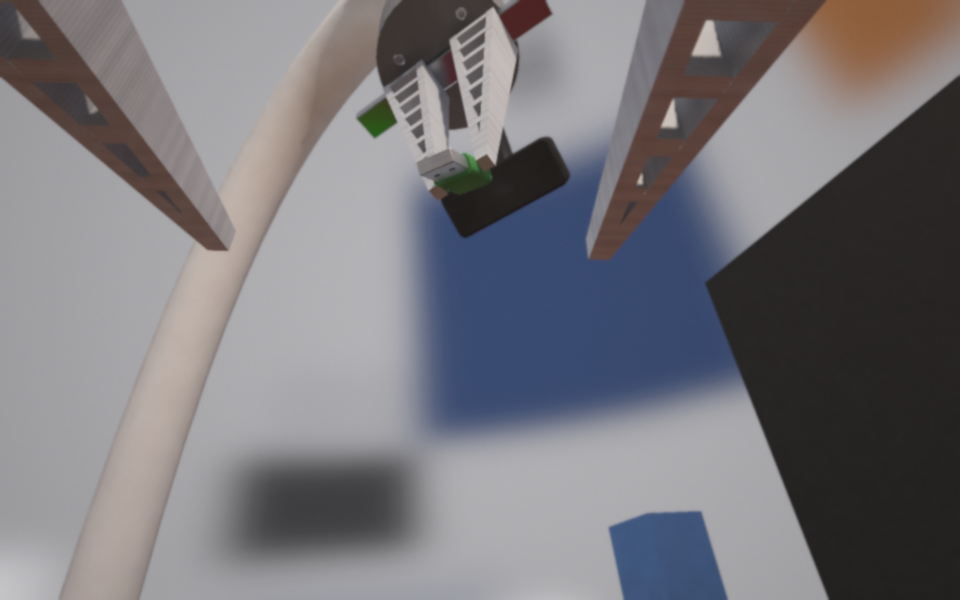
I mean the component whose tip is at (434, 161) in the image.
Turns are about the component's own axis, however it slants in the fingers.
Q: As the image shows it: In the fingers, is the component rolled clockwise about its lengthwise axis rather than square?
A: yes

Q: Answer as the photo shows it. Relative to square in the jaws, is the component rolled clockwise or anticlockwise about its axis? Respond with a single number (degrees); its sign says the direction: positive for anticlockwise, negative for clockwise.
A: -10
